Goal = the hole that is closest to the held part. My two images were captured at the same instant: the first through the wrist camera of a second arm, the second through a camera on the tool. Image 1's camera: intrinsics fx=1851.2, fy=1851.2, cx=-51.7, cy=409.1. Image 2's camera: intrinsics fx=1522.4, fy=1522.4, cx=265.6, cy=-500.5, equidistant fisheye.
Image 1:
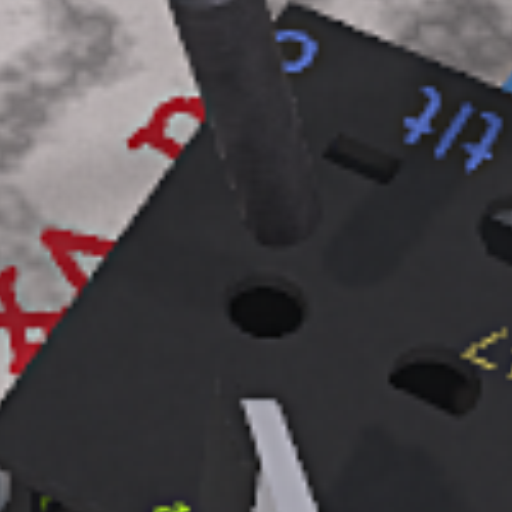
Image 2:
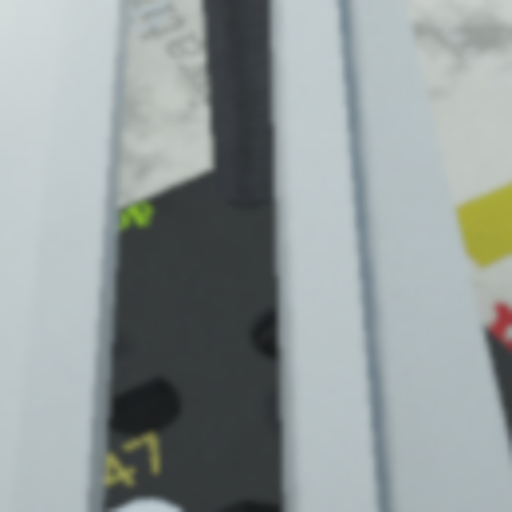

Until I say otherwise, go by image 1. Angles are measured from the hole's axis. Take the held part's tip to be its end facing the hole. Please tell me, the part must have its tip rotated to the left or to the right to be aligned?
To the left.
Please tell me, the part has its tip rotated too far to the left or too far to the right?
Too far to the right.
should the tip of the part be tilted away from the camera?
no
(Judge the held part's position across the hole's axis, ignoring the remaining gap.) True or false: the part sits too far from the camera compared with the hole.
False
